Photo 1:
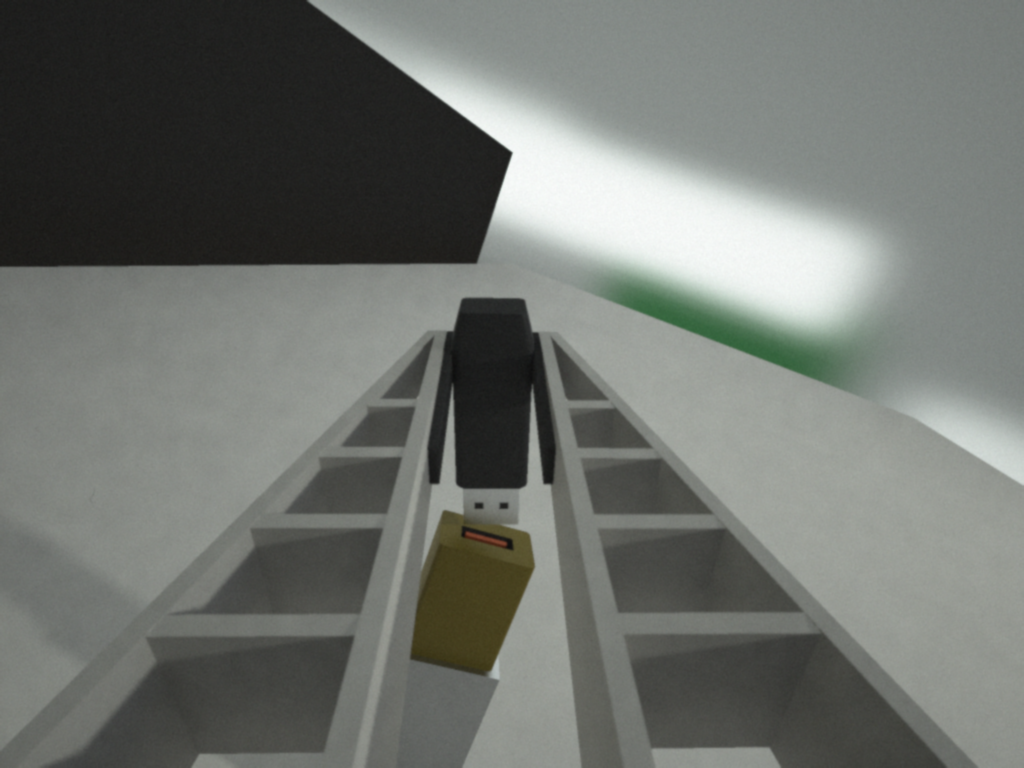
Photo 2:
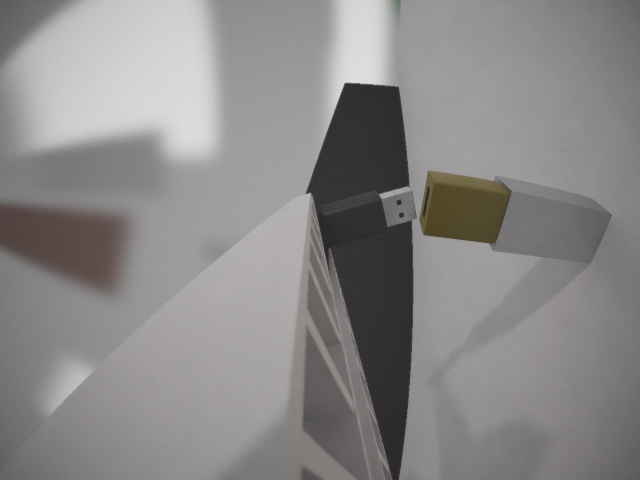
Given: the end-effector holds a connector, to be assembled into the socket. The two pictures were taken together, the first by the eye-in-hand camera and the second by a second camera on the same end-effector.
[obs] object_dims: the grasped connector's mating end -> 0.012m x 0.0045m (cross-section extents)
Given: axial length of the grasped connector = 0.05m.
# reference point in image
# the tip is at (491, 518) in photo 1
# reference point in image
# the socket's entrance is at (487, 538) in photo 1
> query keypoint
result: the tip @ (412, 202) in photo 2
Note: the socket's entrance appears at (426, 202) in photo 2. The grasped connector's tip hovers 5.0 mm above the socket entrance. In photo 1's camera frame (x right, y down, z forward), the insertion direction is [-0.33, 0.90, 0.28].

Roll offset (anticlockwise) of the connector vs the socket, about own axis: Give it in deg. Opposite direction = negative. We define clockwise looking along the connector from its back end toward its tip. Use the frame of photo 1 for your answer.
0
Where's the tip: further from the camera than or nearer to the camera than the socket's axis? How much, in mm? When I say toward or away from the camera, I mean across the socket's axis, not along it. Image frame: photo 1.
0.1 mm nearer
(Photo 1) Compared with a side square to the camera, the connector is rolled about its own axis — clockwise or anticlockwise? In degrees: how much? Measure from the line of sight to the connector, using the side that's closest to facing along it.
0°
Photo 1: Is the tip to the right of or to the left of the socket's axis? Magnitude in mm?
0.8 mm left
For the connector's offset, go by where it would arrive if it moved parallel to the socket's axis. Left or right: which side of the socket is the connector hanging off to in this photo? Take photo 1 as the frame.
left
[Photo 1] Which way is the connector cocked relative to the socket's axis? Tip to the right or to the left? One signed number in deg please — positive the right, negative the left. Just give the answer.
15
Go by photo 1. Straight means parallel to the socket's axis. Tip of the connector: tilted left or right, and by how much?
Right by 15°
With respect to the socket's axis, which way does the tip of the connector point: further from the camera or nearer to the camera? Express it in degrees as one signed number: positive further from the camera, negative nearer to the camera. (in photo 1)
16
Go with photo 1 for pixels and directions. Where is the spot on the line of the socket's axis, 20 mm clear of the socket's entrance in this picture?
(517, 460)
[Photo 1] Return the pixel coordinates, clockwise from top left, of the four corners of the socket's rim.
(461, 525), (512, 538), (513, 551), (461, 537)
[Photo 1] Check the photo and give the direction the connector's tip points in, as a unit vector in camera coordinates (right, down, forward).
[-0.02, 0.87, 0.50]
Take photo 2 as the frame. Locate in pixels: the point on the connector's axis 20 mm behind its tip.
(362, 216)
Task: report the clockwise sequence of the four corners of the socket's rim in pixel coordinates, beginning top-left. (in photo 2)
(428, 184), (430, 189), (424, 219), (422, 214)
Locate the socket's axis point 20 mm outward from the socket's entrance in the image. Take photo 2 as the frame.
(373, 196)
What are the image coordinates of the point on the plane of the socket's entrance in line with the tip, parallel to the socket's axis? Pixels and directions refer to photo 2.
(425, 204)
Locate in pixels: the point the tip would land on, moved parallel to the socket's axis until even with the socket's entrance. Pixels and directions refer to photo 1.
(484, 537)
